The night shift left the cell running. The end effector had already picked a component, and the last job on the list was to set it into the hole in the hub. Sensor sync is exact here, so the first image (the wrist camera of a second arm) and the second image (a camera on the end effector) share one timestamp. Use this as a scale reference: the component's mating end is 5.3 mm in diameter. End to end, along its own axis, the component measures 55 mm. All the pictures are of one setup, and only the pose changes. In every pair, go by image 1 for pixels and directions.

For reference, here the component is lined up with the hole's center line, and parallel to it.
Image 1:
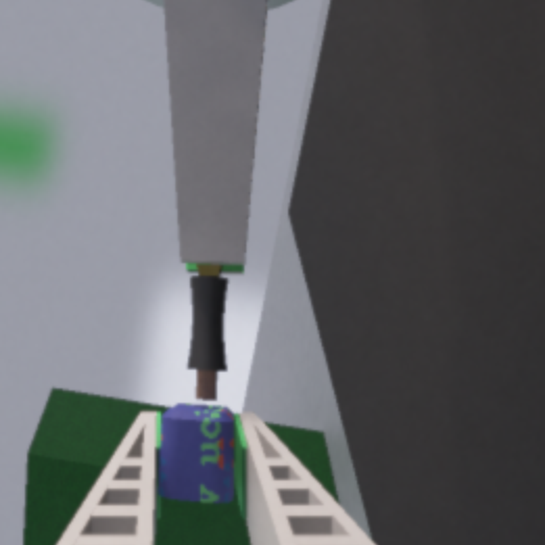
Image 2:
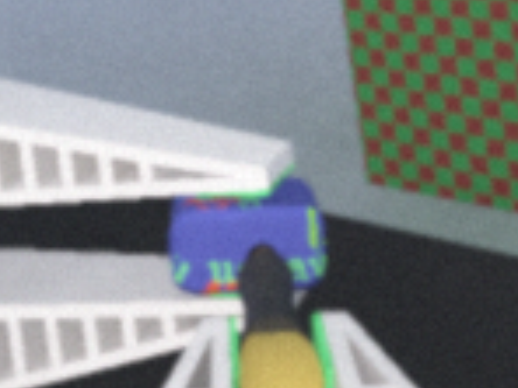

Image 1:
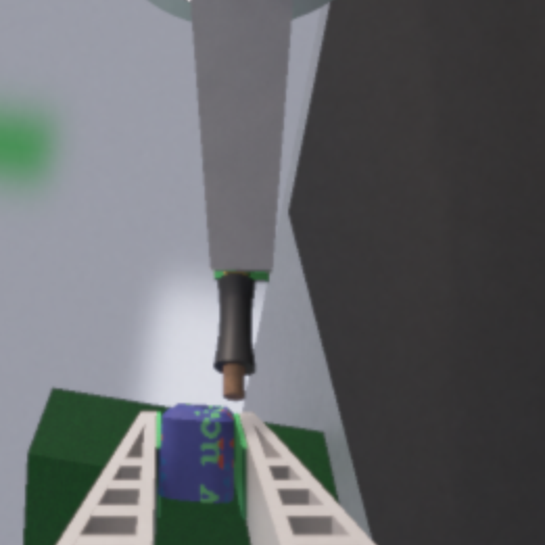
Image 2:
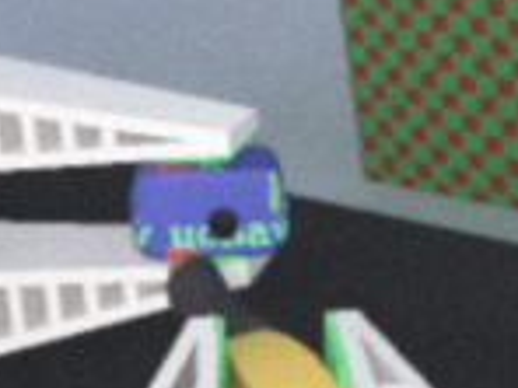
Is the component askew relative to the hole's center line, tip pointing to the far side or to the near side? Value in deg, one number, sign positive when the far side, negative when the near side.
-21
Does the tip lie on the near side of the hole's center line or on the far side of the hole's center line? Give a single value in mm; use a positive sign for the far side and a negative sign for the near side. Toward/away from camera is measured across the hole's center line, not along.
-7.9
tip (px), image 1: (233, 397)
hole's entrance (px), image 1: (206, 407)
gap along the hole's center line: 2.8 mm

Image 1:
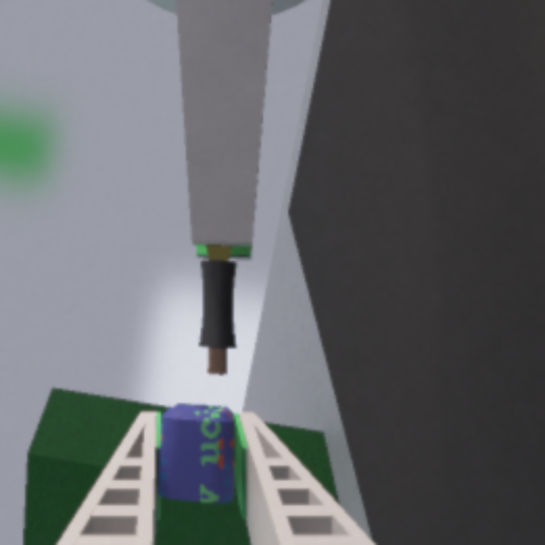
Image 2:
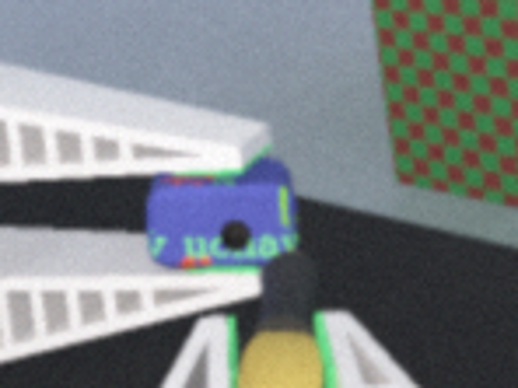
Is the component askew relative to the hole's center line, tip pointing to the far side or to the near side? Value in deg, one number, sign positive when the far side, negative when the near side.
+5
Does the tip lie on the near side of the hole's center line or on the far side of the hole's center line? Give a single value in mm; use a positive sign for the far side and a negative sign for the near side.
+10.0
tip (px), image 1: (217, 374)
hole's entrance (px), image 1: (206, 407)
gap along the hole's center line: 7.2 mm

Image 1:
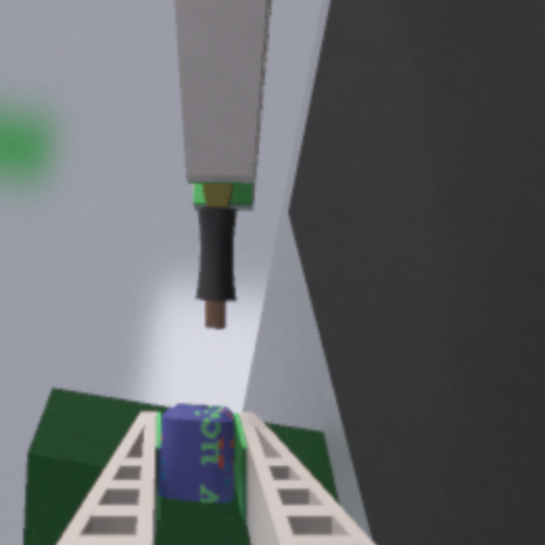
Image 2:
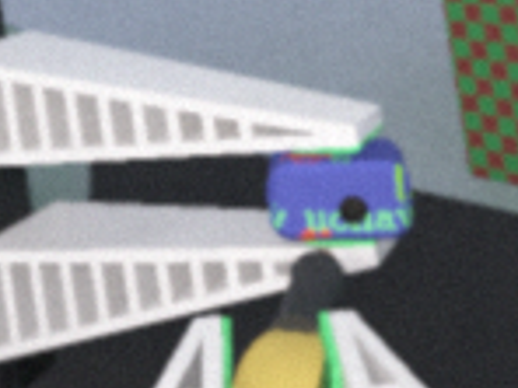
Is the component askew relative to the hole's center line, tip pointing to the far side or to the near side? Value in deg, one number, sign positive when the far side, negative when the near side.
+9
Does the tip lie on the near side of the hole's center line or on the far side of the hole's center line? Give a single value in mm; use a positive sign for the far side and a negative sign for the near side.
-6.3
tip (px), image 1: (215, 328)
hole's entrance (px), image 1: (206, 407)
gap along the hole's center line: 17.5 mm
